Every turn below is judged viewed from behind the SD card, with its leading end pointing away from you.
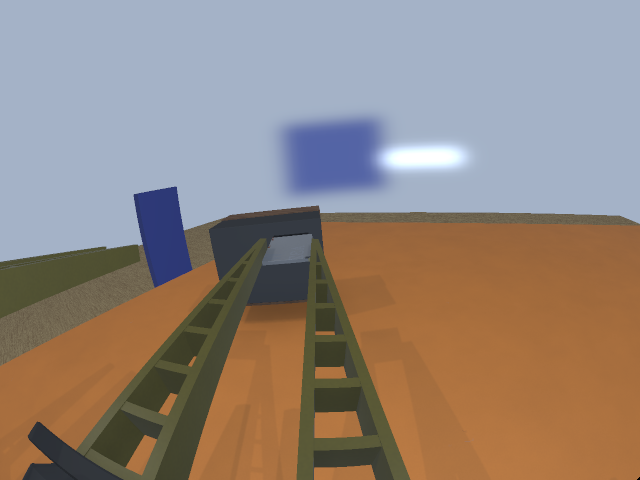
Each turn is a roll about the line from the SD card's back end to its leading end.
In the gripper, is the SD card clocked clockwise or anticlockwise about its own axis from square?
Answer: Anticlockwise

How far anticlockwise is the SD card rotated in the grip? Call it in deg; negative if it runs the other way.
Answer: 6
